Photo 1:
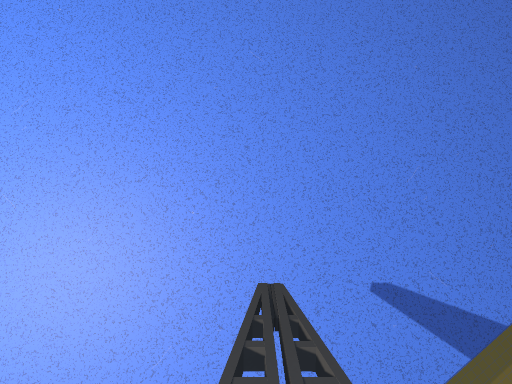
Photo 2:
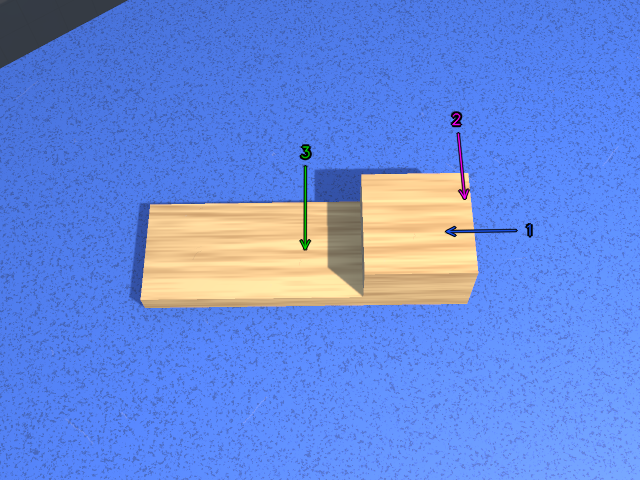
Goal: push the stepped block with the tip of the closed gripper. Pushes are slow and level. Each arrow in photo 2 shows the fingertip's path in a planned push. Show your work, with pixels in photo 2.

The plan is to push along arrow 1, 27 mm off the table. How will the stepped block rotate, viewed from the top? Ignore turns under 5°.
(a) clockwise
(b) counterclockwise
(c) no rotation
Center of mass: (353, 245)
Path: (515, 230) to (446, 231)
The line of the push goes through the center of mass.
That leaves almost no lever to turn it.
Answer: c
